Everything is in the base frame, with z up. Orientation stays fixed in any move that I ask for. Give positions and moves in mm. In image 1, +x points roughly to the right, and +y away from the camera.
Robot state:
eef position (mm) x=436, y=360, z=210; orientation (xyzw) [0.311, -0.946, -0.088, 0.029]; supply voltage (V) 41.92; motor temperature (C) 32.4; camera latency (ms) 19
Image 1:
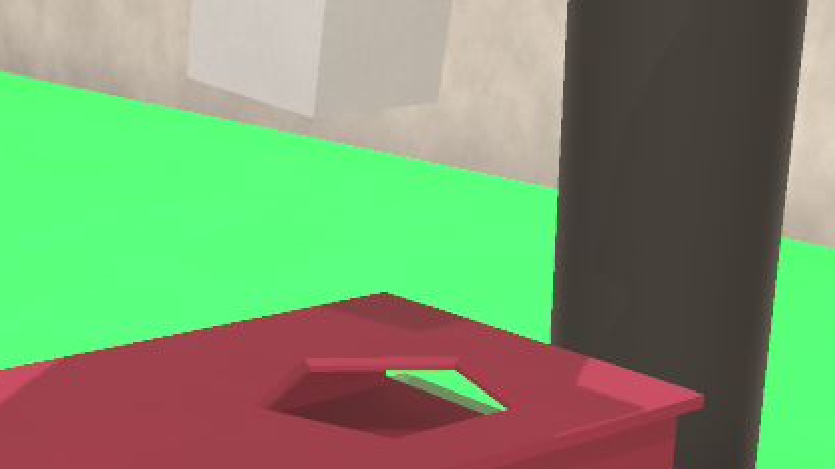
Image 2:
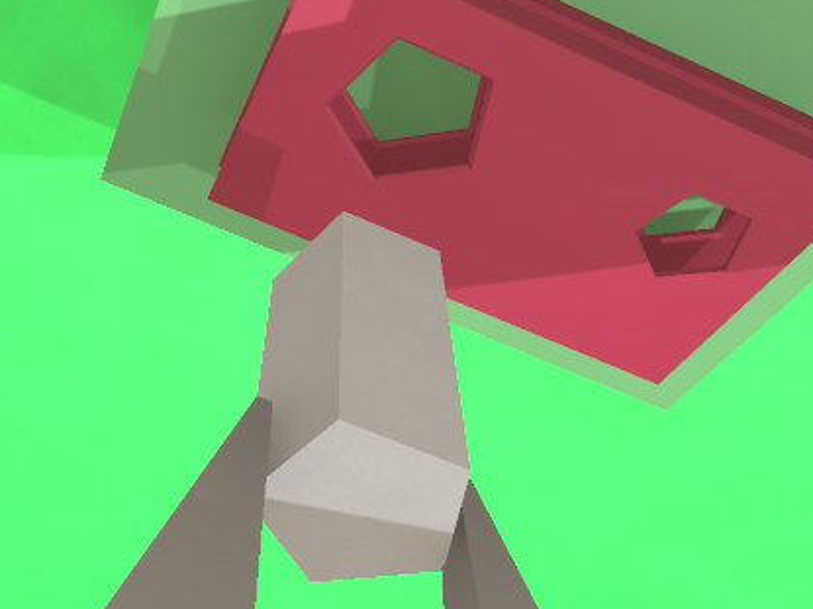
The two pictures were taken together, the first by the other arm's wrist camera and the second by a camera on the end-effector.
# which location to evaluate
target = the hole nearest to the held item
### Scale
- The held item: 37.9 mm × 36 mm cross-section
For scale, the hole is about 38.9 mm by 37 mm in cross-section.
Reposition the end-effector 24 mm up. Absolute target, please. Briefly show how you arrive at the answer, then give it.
Now at x=436, y=360, z=210
Move by x=0, y=0, z=24
x: 436 + 0 = 436
y: 360 + 0 = 360
z: 210 + 24 = 234
=> x=436, y=360, z=234
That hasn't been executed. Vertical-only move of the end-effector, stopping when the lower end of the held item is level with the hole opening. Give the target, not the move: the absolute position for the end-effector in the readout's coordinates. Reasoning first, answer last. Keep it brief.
Now at x=436, y=360, z=210
Move by x=0, y=0, z=-45
x: 436 + 0 = 436
y: 360 + 0 = 360
z: 210 - 45 = 165
=> x=436, y=360, z=165
